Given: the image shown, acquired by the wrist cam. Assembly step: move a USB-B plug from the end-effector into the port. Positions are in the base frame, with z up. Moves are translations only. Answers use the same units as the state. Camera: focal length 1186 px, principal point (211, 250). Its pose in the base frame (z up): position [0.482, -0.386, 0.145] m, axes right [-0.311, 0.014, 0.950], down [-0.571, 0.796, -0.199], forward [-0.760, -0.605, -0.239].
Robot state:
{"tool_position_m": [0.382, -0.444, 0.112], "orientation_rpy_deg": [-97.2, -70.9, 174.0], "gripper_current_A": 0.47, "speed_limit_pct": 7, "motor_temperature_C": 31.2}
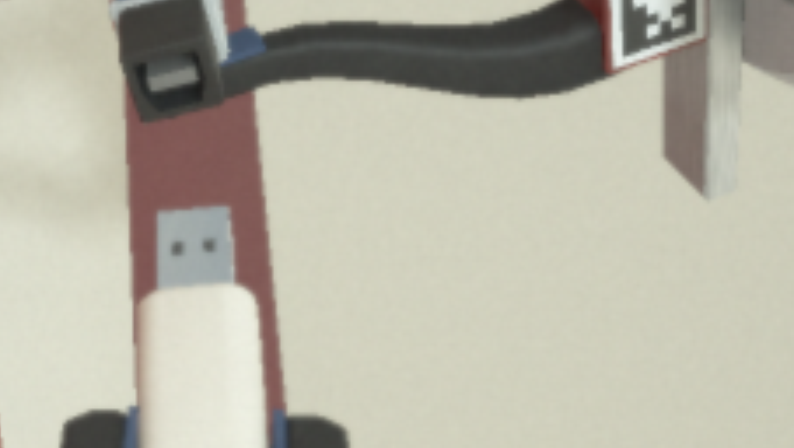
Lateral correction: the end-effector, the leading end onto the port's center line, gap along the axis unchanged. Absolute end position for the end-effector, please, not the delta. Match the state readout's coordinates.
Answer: [0.383, -0.444, 0.111]
